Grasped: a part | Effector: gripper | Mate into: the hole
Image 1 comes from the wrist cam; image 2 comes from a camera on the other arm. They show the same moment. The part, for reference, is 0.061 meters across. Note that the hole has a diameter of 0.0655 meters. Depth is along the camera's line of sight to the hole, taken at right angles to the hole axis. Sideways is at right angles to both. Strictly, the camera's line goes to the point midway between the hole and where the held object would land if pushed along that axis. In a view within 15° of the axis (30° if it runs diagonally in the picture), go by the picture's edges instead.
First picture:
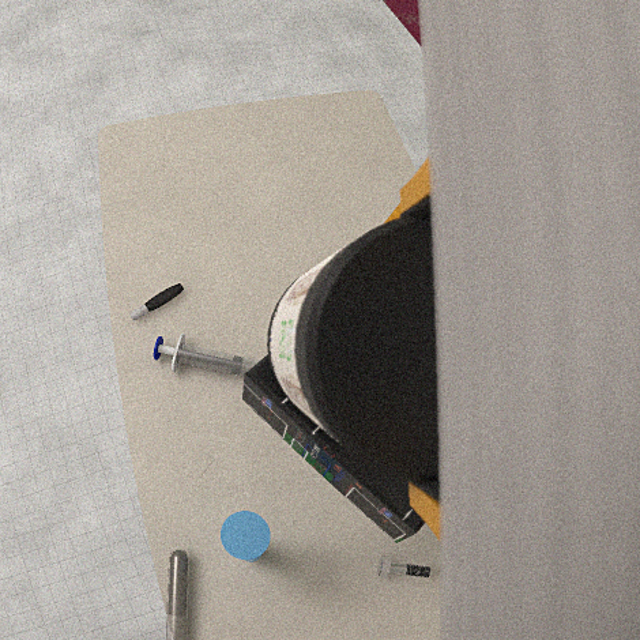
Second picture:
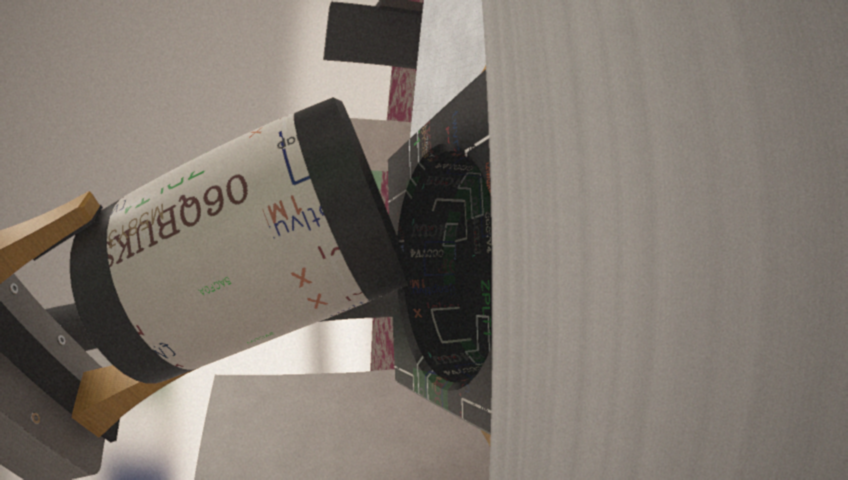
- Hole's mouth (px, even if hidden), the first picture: (404, 382)
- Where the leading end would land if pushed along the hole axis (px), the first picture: (341, 358)
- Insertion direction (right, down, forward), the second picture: [0.92, 0.01, 0.39]
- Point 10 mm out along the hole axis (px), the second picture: (401, 267)
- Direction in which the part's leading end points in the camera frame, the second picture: [0.92, -0.38, 0.10]
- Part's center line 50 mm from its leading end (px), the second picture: (229, 251)

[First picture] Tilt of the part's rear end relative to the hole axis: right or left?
Right
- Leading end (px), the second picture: (375, 188)

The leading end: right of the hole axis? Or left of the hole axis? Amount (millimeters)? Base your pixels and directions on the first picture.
Left, 26.4 mm

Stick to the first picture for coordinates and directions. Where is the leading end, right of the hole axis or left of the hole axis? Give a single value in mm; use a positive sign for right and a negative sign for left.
-26.4
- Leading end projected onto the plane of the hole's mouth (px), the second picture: (417, 191)
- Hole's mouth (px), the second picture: (435, 267)
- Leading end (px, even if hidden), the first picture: (348, 342)
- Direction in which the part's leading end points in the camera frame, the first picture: [-0.26, 0.02, 0.97]

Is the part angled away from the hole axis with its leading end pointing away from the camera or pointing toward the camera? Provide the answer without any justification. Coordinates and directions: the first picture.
Away

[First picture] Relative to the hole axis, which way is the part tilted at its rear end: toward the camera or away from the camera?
Toward

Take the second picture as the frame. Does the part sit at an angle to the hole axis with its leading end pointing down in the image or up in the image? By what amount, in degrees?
Up, 23°
